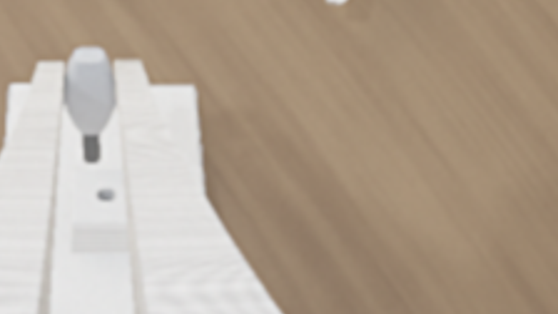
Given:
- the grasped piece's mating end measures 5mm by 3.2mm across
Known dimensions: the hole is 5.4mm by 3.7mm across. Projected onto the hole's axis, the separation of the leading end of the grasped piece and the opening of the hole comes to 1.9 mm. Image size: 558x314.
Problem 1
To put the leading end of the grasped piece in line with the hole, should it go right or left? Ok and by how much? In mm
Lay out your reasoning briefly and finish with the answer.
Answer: Tip at (91, 158), hole at (106, 194)
Gap along the axis ≈ 1.9 mm
Pushed straight in, it lands at (91, 162)
Its miss has a component of 18.0 px left
Scale that way ≈ 3.95 px/mm
Offset = 18.0 / 3.95 = 4.6 mm
Final answer: 4.6 mm right
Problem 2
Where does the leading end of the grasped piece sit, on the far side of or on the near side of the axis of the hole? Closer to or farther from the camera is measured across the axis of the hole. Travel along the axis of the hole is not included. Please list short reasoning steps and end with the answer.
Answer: Tip at (91, 158), hole at (106, 194)
Gap along the axis ≈ 1.9 mm
Pushed straight in, it lands at (91, 162)
Its miss has a component of 31.1 px to the far side
Scale that way ≈ 3.51 px/mm
Offset = 31.1 / 3.51 = 8.9 mm
Final answer: far side
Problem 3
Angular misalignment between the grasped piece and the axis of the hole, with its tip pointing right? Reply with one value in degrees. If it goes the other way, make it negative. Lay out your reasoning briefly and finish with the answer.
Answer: Tip at (91, 158)
30 mm back along its center line: (90, 96)
If it were straight, that would be at (96, 96)
The difference has a component of 6.8 px left
At about 4.47 px/mm, that's 6.8 / 4.47 = 1.5 mm
Its rear end leans asin(1.5 / 30) = 3° that way, so its tip points right
Final answer: 3
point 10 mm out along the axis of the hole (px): (108, 177)
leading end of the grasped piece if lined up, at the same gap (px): (106, 191)
